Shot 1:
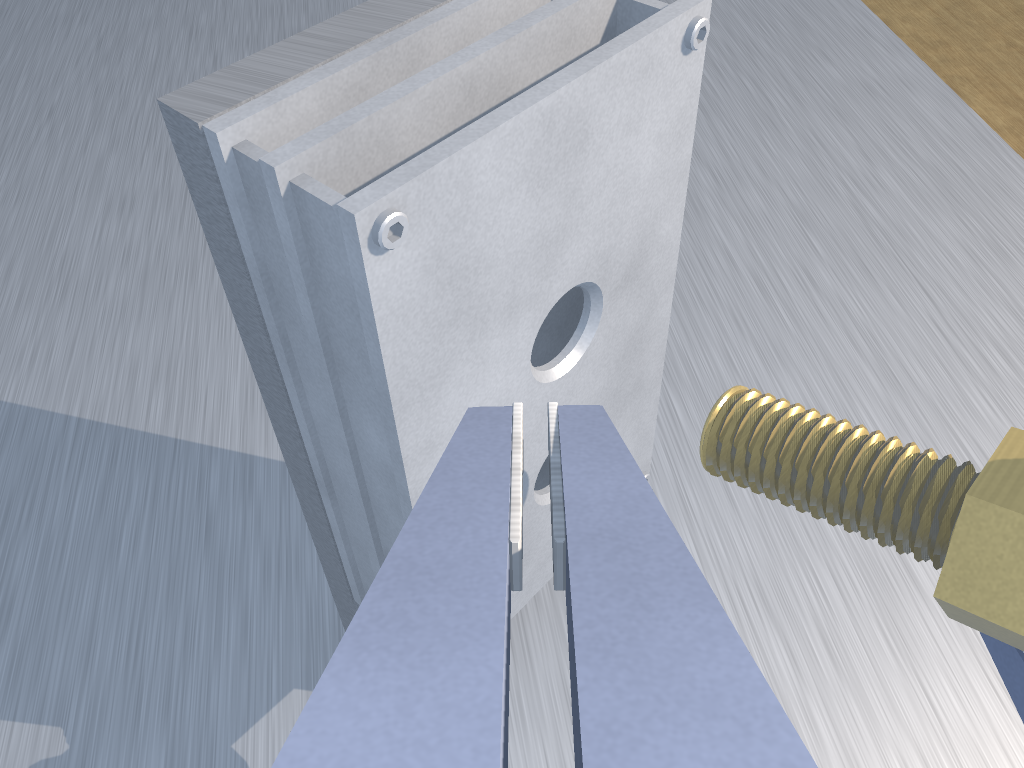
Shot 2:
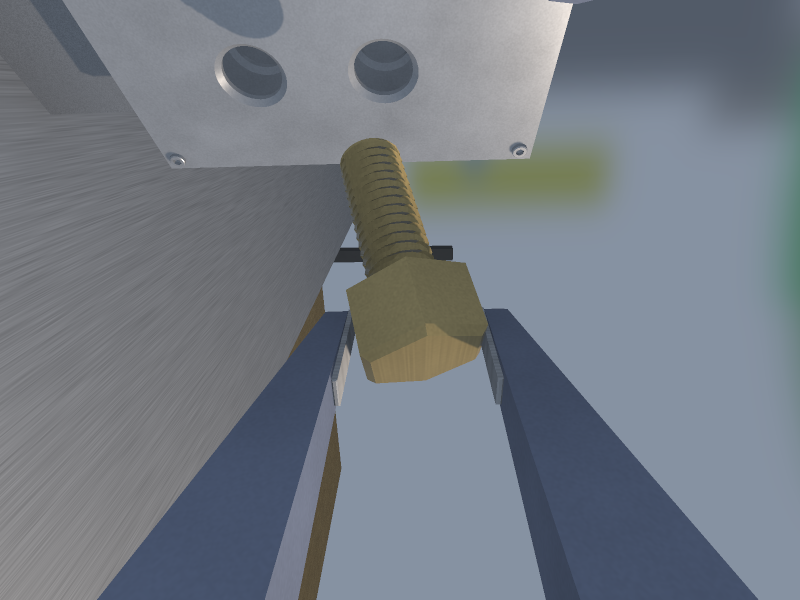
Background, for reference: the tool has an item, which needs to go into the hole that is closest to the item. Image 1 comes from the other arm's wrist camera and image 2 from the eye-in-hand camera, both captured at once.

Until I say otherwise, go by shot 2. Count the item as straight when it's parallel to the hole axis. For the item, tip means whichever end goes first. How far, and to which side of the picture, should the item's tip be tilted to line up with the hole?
14° to the right
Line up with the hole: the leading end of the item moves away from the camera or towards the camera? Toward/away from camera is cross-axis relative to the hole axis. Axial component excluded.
Towards
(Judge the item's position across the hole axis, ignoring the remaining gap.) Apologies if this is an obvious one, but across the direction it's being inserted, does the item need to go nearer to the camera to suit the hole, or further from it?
nearer
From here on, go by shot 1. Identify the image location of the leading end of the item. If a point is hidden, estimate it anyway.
[724, 428]
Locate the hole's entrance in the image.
[567, 333]
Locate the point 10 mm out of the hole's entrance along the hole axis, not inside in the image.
[603, 353]
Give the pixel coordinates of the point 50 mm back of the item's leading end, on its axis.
[978, 524]
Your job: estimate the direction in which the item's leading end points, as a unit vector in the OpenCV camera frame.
[-0.71, -0.30, 0.63]
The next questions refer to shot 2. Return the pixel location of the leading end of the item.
[369, 160]
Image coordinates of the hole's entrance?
[383, 73]
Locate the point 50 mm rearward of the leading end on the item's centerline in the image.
[407, 293]
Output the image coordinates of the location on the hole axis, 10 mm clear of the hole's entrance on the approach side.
[382, 91]
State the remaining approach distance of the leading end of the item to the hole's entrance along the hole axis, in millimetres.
40.2 mm
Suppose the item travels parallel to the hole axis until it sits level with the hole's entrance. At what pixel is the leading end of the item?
[373, 79]
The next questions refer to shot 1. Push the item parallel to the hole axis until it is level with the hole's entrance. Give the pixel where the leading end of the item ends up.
[574, 340]
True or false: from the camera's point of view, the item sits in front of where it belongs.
False
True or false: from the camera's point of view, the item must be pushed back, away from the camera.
False
